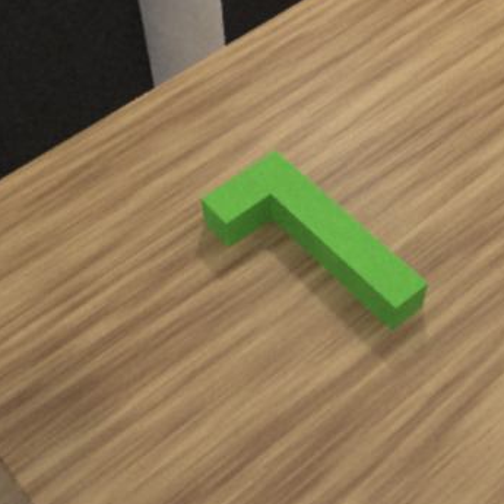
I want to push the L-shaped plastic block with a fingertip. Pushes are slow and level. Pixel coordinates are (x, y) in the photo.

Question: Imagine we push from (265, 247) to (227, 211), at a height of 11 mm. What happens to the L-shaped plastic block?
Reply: It slides, and turns clockwise by about 15° (seen from above).
